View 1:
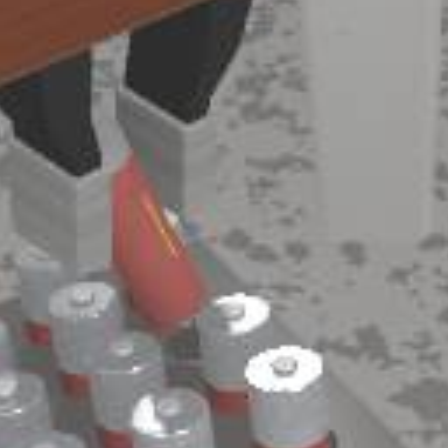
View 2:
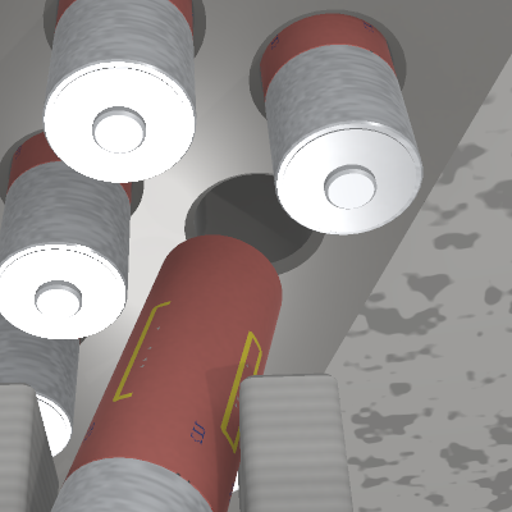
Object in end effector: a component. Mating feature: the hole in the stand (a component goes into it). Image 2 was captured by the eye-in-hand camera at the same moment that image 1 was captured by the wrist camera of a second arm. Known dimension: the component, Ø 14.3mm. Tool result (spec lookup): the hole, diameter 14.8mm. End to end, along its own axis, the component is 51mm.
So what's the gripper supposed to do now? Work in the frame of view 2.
Swing the component's back end 13° right and 12° to the far side, pivoting on its tip. Shift the component 4.6 mm right. Then guide it straight in.
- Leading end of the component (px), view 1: (176, 307)
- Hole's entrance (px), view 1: (198, 337)
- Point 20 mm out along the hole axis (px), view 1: (186, 256)
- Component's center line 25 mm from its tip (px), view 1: (123, 211)
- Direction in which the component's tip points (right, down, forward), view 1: [0.35, 0.81, 0.46]
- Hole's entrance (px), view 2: (255, 227)
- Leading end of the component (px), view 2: (220, 287)
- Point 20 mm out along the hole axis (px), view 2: (267, 353)
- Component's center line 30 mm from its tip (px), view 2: (155, 470)
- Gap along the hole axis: 9.9 mm
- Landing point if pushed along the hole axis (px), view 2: (217, 228)
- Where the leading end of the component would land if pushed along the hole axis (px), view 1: (182, 347)
